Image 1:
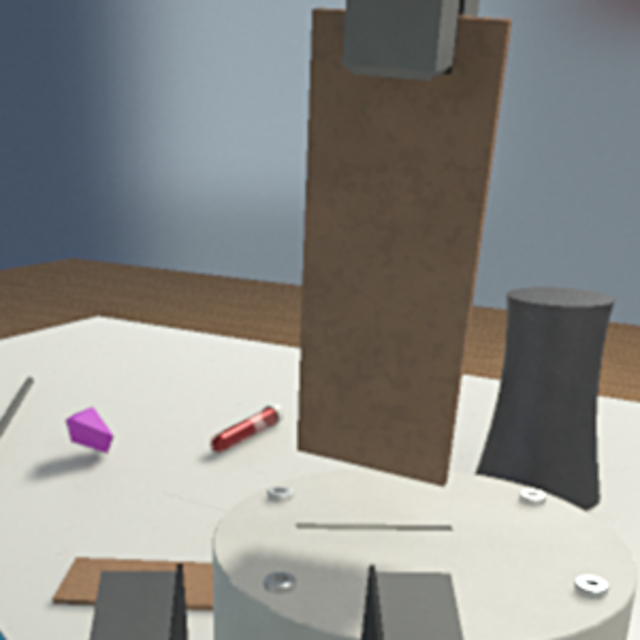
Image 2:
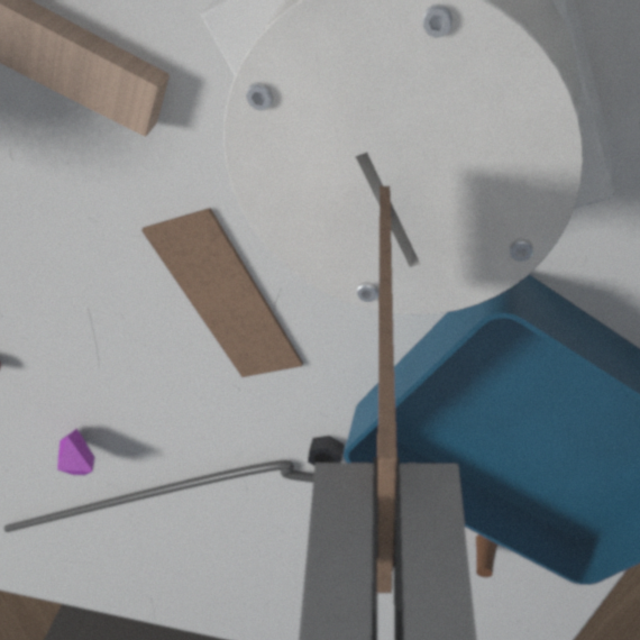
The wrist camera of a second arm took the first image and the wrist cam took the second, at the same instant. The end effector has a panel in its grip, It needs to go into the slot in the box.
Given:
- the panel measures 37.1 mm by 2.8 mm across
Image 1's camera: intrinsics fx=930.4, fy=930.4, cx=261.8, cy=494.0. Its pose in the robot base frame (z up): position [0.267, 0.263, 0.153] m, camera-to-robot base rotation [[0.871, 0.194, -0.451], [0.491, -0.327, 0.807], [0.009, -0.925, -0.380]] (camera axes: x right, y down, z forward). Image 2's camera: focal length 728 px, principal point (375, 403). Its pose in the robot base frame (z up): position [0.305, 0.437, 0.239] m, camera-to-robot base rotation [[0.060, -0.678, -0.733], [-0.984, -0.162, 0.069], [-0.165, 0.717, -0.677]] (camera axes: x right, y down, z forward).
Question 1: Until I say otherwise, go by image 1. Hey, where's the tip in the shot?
(369, 466)
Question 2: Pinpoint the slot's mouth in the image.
(374, 527)
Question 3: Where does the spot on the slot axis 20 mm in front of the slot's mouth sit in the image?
(378, 449)
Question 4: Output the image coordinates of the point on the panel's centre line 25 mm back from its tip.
(378, 369)
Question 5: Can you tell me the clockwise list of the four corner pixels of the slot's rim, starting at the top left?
(295, 522), (451, 525), (453, 531), (296, 529)
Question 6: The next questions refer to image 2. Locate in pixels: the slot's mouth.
(389, 213)
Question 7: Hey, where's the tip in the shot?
(384, 250)
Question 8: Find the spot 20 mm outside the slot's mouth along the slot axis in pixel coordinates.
(378, 253)
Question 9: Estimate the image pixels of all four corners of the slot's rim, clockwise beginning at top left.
(355, 156), (367, 151), (421, 264), (409, 267)
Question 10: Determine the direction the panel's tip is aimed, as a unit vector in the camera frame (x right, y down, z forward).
[0.01, -0.67, 0.74]
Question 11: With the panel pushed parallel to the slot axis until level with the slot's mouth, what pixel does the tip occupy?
(392, 218)
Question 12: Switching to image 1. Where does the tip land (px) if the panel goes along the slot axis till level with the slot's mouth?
(366, 527)
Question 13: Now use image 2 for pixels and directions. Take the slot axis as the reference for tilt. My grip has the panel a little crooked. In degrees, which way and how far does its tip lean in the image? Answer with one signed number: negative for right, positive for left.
8°
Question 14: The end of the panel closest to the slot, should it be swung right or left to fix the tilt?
It should be swung right.
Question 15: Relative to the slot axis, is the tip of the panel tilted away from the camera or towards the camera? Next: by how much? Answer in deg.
7 degrees away
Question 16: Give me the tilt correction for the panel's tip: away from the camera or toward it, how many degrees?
Toward the camera, 7°
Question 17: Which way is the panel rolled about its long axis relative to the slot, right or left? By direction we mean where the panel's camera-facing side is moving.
right
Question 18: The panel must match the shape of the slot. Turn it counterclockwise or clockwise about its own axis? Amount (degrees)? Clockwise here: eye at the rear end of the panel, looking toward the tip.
25 degrees counterclockwise
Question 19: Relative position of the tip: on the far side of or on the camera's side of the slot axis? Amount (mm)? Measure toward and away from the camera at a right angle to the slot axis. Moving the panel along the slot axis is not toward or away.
1.4 mm to the far side
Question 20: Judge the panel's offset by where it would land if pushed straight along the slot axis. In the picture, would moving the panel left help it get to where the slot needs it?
Yes
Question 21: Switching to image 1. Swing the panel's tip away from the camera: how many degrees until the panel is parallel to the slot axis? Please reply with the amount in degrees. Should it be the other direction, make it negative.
-10
